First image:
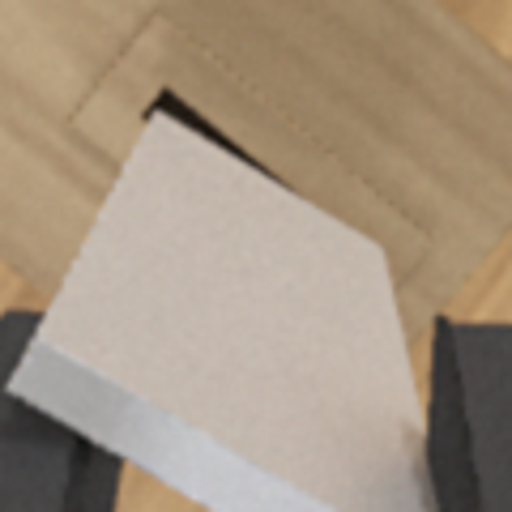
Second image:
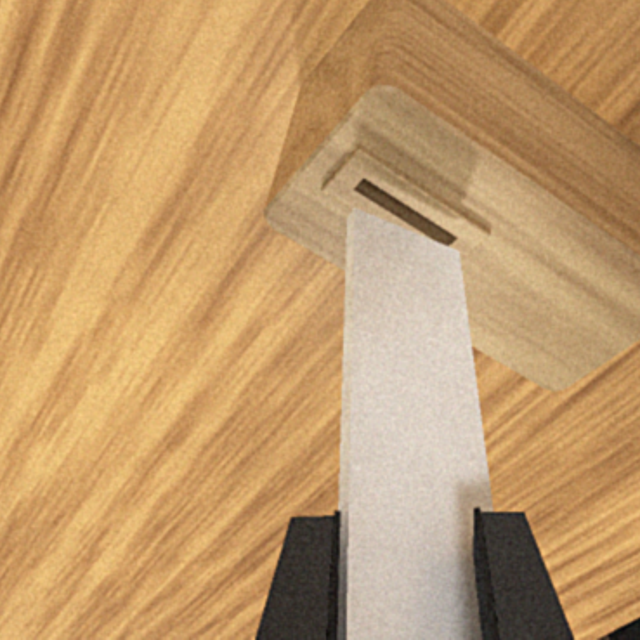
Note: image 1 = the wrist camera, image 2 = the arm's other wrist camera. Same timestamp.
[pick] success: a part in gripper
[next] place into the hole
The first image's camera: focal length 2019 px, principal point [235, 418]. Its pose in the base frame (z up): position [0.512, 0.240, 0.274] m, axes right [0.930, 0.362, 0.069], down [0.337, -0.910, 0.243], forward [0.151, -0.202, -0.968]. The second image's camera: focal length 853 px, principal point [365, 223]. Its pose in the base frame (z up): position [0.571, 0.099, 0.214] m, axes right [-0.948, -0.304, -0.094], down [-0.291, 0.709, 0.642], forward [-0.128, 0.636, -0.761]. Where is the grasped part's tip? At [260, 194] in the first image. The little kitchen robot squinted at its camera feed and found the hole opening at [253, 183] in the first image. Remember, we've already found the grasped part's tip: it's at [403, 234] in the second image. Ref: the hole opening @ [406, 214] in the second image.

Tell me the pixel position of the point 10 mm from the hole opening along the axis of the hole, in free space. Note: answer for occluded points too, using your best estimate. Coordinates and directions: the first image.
[261, 196]

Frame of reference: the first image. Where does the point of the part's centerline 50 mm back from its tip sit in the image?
[252, 297]

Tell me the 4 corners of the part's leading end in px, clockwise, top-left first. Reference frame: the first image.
[156, 110], [381, 247], [363, 276], [138, 140]

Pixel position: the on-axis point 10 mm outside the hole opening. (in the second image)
[403, 242]

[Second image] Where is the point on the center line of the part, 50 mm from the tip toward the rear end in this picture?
[413, 409]

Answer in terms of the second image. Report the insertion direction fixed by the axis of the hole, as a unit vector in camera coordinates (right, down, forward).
[0.09, -0.64, 0.76]

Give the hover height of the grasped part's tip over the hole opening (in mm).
8 mm

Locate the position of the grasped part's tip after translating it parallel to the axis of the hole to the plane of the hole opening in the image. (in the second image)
[405, 213]

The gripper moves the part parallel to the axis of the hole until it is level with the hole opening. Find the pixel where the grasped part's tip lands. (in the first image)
[255, 184]

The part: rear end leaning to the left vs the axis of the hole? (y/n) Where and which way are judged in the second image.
no

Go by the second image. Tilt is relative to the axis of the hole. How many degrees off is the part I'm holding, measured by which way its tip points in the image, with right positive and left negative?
-5°

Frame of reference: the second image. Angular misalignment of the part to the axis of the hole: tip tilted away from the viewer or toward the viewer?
away

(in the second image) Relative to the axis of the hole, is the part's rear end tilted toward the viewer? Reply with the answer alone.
yes

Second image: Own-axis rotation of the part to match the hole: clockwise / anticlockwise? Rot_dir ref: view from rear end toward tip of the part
clockwise

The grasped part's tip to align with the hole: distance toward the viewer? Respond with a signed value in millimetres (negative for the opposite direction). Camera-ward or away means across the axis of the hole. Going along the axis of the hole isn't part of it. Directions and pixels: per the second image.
0

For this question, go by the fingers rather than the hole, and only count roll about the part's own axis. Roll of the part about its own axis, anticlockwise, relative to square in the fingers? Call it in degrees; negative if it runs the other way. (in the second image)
-30
